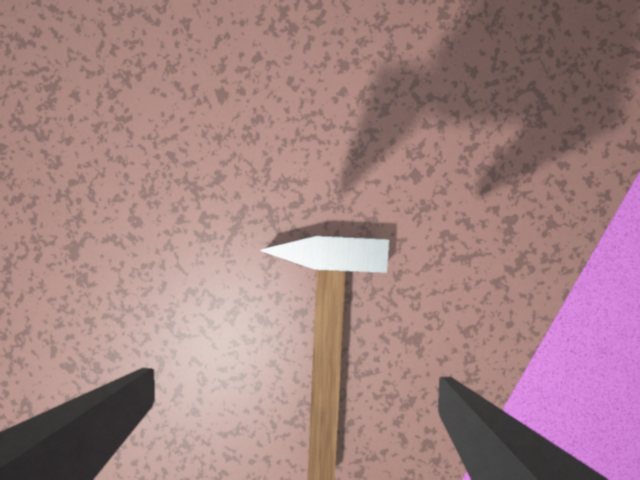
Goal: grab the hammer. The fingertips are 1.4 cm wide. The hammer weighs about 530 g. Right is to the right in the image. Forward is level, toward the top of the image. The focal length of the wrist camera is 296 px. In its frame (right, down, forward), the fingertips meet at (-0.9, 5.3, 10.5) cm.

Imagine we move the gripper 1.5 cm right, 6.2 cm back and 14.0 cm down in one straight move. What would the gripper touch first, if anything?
Nothing

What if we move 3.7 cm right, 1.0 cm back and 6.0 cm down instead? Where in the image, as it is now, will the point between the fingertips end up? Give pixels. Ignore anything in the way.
(372, 347)
